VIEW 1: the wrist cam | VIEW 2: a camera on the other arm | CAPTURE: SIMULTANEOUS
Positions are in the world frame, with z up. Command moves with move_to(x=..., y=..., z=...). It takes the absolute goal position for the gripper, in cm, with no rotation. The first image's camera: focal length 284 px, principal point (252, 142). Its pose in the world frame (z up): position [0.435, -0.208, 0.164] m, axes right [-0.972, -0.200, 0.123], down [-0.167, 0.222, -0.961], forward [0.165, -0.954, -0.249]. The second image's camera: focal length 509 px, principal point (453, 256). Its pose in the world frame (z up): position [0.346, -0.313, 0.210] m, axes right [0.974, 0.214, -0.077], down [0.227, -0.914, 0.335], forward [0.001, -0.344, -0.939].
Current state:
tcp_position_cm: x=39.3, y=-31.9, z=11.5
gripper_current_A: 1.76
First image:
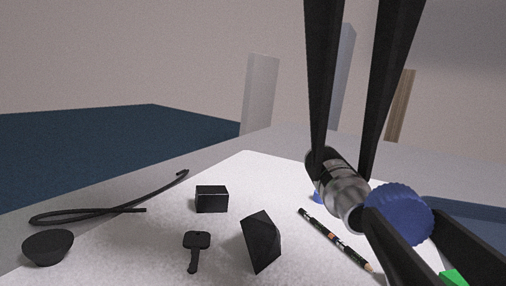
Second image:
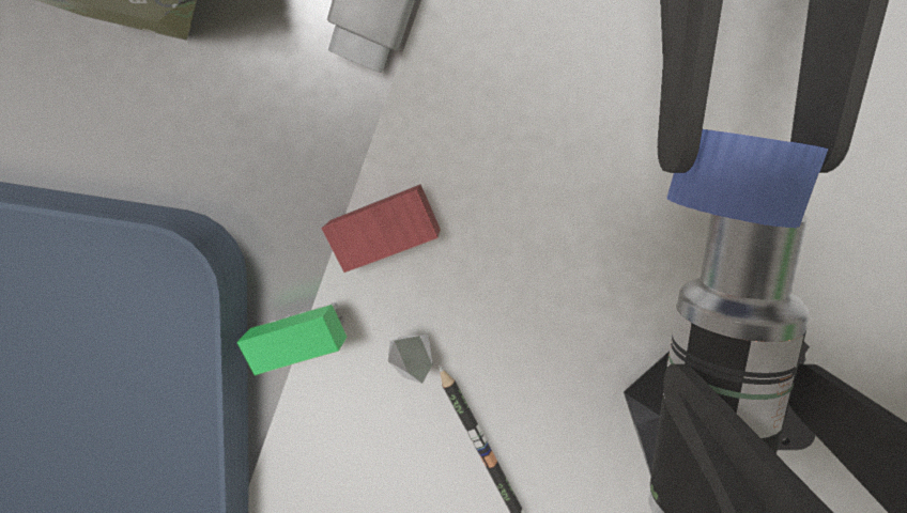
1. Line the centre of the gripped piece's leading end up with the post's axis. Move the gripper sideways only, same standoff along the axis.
move_to(x=40.2, y=-31.7, z=10.7)
